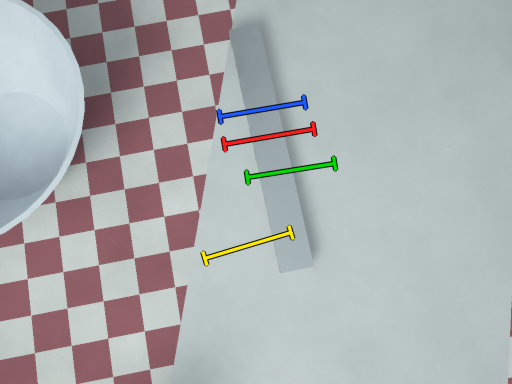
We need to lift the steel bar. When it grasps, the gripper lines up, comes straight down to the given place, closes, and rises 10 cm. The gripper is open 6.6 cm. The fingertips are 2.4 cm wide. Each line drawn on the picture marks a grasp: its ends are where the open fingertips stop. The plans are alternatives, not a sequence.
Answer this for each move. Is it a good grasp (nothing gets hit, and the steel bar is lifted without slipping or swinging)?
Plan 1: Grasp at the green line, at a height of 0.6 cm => Yes.
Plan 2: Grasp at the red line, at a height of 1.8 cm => No.
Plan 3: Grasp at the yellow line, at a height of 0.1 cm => No.
